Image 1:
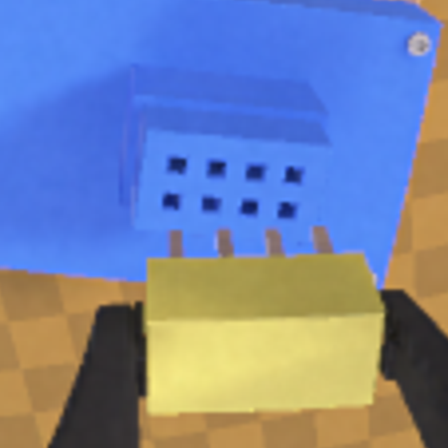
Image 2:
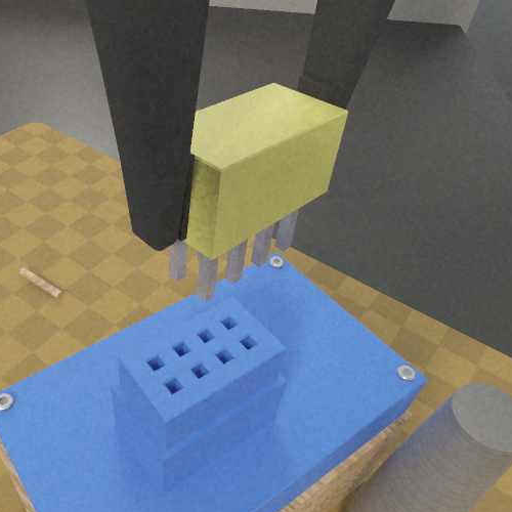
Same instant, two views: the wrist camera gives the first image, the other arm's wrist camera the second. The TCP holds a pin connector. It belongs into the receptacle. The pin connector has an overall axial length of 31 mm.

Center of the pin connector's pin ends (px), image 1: (246, 254)
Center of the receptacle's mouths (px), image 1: (232, 189)
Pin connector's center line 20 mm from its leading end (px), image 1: (257, 323)
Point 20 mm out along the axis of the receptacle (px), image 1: (246, 234)
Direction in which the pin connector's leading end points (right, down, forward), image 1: [0.00, -0.28, 0.96]
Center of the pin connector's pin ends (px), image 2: (231, 260)
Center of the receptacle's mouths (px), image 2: (203, 351)
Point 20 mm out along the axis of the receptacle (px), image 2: (209, 300)
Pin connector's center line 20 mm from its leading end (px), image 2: (243, 176)
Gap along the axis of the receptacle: 33.7 mm
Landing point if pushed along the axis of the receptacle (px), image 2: (217, 355)
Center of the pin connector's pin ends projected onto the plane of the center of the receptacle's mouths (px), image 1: (223, 175)

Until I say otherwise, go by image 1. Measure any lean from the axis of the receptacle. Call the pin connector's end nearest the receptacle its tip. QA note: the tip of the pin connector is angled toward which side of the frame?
Right

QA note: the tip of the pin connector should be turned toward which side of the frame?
Left

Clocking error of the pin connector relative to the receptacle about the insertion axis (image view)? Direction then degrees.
CCW 8 deg

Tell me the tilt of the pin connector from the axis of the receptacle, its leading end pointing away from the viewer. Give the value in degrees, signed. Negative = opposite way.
-2

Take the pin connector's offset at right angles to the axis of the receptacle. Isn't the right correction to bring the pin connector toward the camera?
No

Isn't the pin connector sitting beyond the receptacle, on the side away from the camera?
No

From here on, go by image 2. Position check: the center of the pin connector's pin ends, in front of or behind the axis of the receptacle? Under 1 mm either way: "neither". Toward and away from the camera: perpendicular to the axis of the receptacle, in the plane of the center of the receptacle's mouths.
neither
